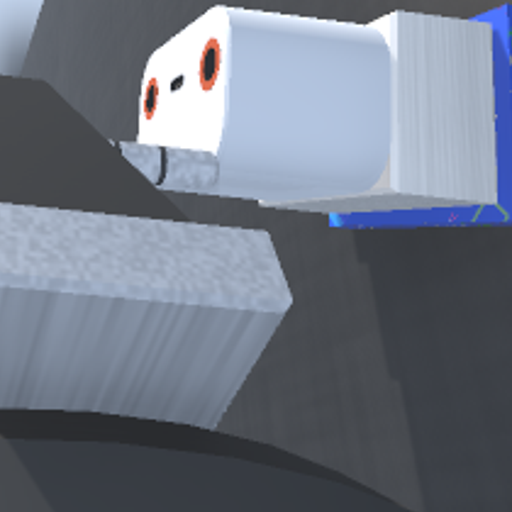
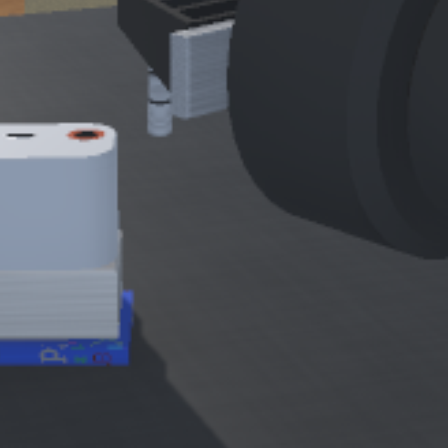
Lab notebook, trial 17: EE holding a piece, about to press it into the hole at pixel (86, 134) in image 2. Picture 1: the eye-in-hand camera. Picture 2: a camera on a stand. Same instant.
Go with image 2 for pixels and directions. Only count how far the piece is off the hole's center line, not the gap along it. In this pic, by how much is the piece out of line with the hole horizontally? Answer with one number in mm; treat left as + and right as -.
-20.3 mm
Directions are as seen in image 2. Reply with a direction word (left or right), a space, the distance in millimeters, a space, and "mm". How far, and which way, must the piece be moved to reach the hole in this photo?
left 20.3 mm
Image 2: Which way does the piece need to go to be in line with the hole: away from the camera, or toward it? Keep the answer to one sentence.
It needs to go away from the camera.
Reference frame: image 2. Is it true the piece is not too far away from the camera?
Yes
